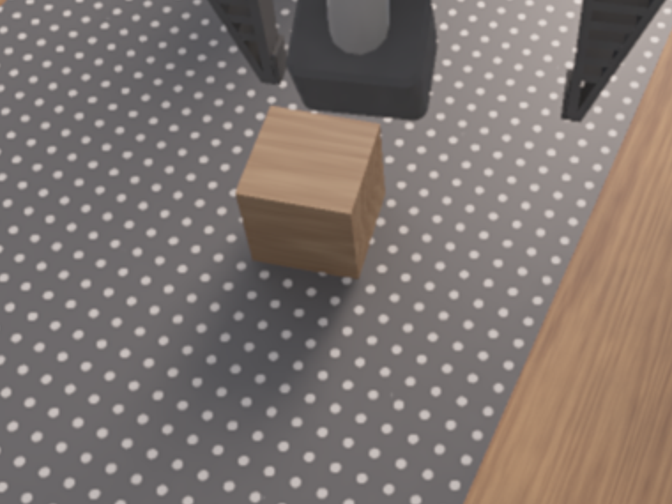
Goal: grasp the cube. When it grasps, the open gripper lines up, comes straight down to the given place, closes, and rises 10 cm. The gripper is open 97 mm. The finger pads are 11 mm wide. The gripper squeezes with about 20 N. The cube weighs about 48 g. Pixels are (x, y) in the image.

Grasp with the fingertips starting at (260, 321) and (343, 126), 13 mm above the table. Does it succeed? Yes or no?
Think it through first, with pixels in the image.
Way in: clear.
The fingers overlap it by 30 mm from their tips.
Width at the pads: 43 mm
Once gripped, the pads press on it head-on.
Weight: about 48 g
Center of mass: (315, 193), 3 mm horizontally from the middle of where it's gripped
The pads can hold that.
Answer: Yes
